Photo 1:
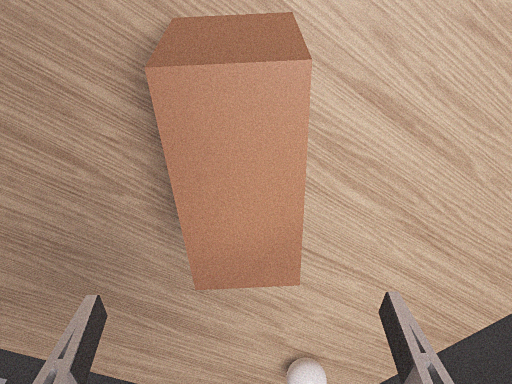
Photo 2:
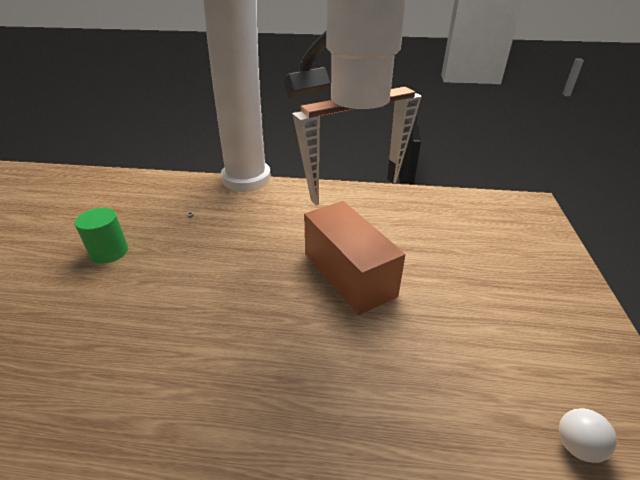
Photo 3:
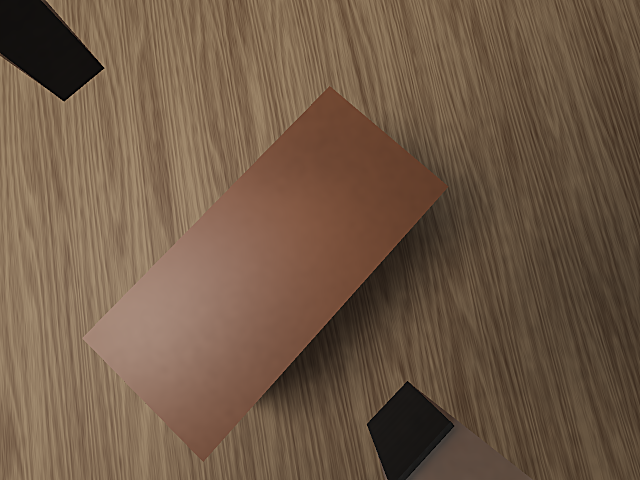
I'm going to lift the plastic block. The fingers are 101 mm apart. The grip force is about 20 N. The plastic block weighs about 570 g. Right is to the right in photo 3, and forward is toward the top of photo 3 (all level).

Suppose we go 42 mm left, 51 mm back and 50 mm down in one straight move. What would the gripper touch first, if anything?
Nothing
